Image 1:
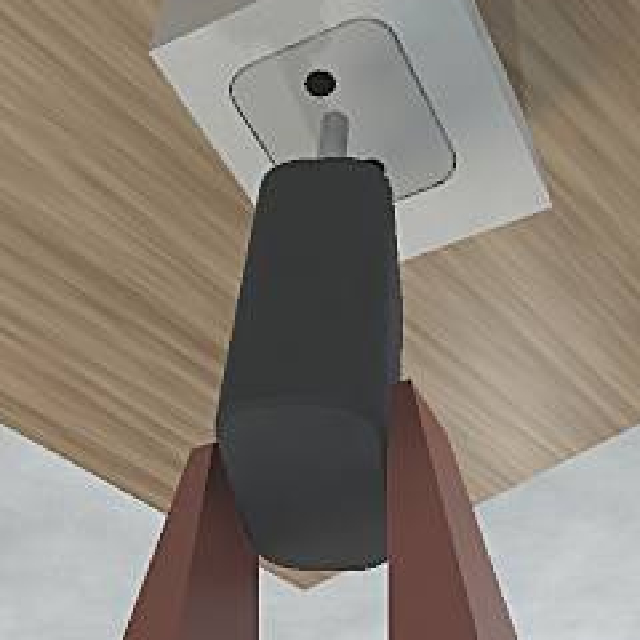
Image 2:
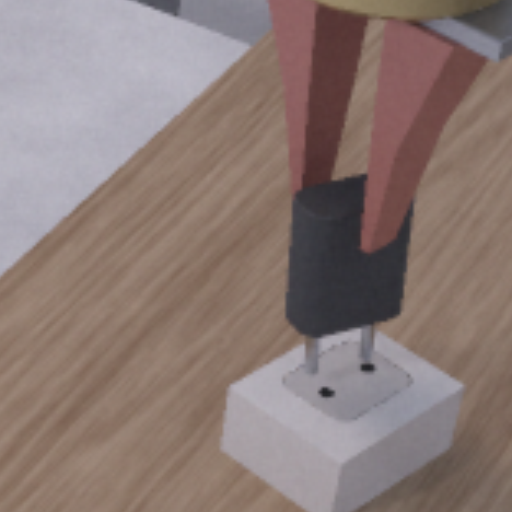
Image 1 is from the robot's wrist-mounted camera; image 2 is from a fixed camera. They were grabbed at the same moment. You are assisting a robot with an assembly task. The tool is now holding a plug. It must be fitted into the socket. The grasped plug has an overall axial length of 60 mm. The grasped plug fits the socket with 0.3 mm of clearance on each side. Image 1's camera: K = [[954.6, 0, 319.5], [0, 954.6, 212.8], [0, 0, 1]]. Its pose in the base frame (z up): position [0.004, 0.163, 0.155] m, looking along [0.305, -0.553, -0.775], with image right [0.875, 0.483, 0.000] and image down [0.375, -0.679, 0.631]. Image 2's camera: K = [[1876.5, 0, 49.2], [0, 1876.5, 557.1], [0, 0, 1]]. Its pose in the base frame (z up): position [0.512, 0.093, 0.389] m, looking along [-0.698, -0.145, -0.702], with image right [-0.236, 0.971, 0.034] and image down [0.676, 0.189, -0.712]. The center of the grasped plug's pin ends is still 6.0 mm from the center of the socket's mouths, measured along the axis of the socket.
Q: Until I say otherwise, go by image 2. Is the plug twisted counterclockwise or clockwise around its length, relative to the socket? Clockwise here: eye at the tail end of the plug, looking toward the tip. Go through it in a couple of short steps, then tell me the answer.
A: Across its tip, its midline runs from (304, 373) to (371, 356)
Matched to the socket, that would run from (312, 380) to (363, 350)
So it's rolled about 20° clockwise
Final answer: Clockwise

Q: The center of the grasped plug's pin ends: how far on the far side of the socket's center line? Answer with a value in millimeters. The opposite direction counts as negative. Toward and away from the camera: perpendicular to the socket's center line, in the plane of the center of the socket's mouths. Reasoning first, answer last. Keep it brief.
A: Image 2: tip at (338, 364), socket at (347, 380)
Image 1: tip at (341, 168), socket at (346, 128)
Let g be the gap along the axis, d the offset away from image 2's camera, and s the offset to the right in image 2
s ≈ -3.6 mm
In image 2 it looks 4.1 mm out along the axis: 0.79 g + 0.62 d = 4.1
In image 1 it looks 6.4 mm out along the axis: 0.56 g - 0.42 d - 0.71 s = 6.4
Solving: g = 6.0 mm, d = -1.1 mm
Final answer: -1.1

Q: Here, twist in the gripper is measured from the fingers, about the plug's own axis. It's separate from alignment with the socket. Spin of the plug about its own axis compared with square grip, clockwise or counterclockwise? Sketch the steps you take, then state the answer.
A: Across its tip, its midline runs from (304, 373) to (371, 356)
Square in the fingers, that would run from (312, 380) to (363, 350)
So it's rolled about 20° clockwise
Final answer: Clockwise

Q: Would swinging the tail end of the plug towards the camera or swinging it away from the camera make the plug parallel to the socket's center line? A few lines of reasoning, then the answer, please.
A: If it were straight, the plug would be seen about 52° from end-on
It's seen about 55° from end-on
Its tail end leans 55 - 52 = 3° away from the camera, so its tip points towards the camera
Final answer: Towards

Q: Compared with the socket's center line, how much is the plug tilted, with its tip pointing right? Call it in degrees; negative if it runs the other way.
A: 4

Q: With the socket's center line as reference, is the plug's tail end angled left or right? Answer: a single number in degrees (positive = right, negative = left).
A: -4
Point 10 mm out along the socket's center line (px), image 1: (347, 165)
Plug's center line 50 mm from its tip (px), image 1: (318, 426)
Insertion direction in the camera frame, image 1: [0.00, -0.63, 0.78]
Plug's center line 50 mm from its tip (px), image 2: (351, 222)
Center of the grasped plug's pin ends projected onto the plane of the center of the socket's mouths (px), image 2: (335, 380)
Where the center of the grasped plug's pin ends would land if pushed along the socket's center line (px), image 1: (341, 147)

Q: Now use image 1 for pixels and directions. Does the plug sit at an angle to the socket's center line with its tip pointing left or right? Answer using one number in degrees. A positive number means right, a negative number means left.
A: 4

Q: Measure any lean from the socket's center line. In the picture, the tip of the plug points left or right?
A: right
